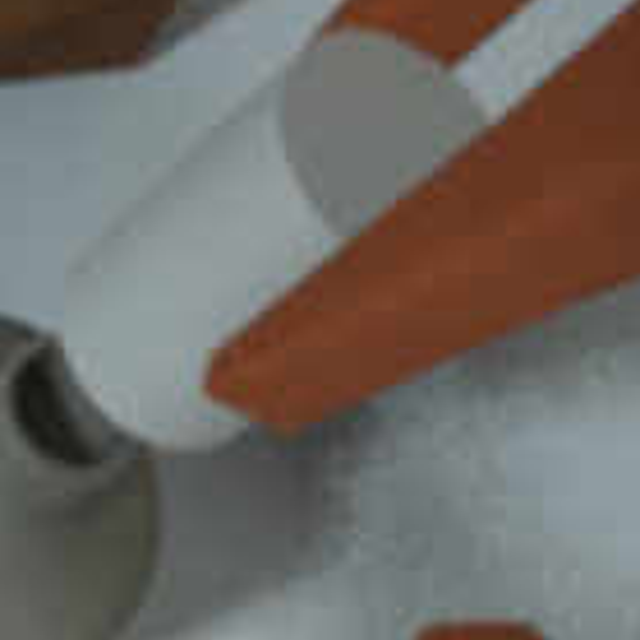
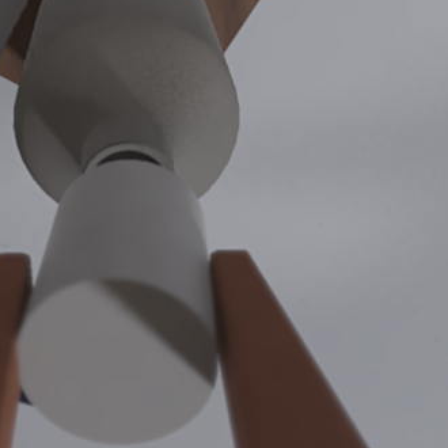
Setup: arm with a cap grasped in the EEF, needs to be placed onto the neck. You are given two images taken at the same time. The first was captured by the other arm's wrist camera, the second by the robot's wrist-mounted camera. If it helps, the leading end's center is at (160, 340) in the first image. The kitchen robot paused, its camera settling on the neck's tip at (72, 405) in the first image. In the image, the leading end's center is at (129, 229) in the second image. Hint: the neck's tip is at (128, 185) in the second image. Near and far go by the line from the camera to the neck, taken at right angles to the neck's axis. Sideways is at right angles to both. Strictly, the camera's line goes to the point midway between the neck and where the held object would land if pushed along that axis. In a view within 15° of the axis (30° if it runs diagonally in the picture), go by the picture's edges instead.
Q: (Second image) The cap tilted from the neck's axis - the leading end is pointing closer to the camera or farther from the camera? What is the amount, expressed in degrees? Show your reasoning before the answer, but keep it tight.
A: If it were straight, the cap would be seen about 31° from end-on
It's seen about 26° from end-on
Its back end leans 31 - 26 = 5° closer to the camera, so its leading end points farther from the camera
So: farther, 5 deg
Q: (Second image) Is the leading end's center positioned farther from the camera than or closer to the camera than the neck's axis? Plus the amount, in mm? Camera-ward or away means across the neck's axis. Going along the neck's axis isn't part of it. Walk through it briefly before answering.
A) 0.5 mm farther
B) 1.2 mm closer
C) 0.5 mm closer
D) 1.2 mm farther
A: The second image: leading end at (129, 229), neck at (128, 185)
The first image: leading end at (160, 340), neck at (72, 405)
Let g be the gap along the axis, d the offset away from the second image's camera, and s the offset to the right in the second image
s ≈ 0.0 mm
In the second image it looks 5.6 mm out along the axis: 0.47 g + 0.88 d = 5.6
In the first image it looks 8.5 mm out along the axis: 0.56 g - 0.42 d - 0.71 s = 8.5
Solving: g = 14.2 mm, d = -1.2 mm
So: B
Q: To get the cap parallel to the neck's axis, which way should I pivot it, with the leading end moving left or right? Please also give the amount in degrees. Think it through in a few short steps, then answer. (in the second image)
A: Leading end at (129, 229)
20 mm back along its center line: (121, 313)
If it were straight, that would be at (133, 327)
The difference has a component of 11.4 px left
At about 9.44 px/mm, that's 11.4 / 9.44 = 1.2 mm
Its back end leans asin(1.2 / 20) = 3° that way, so its leading end points right
So: left, 3 deg
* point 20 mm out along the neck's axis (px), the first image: (181, 303)
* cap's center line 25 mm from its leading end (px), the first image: (355, 185)
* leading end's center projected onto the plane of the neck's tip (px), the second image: (127, 178)
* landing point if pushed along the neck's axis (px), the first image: (85, 409)
